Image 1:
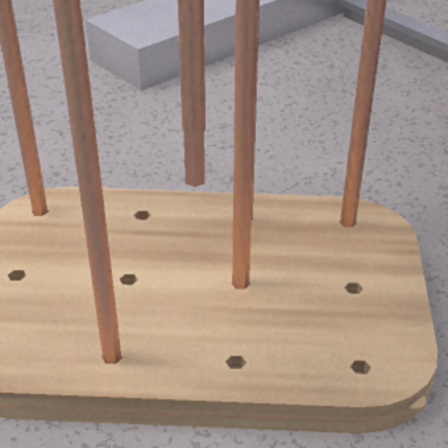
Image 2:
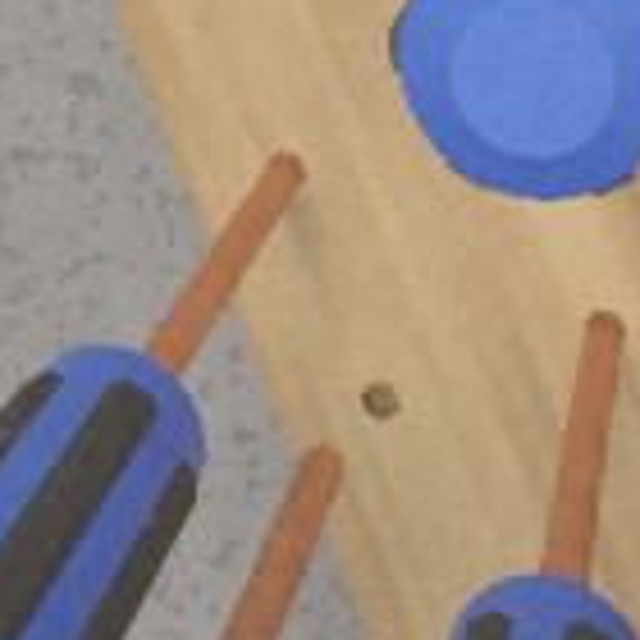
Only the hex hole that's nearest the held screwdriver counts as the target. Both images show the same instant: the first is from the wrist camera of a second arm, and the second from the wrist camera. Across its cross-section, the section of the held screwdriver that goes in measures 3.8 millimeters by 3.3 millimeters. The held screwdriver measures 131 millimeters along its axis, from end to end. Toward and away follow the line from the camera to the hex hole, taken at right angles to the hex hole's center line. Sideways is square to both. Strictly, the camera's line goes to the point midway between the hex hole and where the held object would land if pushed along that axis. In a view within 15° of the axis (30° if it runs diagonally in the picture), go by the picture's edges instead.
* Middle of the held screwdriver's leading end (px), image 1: (195, 181)
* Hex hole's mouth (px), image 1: (236, 362)
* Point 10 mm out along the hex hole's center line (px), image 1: (236, 324)
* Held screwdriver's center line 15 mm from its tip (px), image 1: (193, 99)
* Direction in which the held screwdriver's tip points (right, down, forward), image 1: [-0.01, 0.72, 0.70]
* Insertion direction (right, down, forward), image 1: [-0.01, 0.72, 0.70]
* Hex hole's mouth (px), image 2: (380, 400)
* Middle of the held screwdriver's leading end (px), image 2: (324, 463)
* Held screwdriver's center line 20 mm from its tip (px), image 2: (284, 557)
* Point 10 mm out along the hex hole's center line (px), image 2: (366, 436)
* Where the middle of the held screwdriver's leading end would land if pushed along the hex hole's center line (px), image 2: (385, 318)
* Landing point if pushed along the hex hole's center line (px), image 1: (199, 347)
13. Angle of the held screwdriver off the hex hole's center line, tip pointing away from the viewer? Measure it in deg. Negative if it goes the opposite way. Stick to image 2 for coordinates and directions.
0
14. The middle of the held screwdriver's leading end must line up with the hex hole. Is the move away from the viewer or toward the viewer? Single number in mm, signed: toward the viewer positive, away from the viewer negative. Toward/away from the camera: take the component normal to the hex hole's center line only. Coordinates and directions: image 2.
-7.9
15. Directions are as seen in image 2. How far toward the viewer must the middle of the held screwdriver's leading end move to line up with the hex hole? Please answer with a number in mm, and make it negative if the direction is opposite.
-7.9
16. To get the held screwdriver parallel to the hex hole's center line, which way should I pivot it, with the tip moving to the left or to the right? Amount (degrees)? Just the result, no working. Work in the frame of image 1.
0°
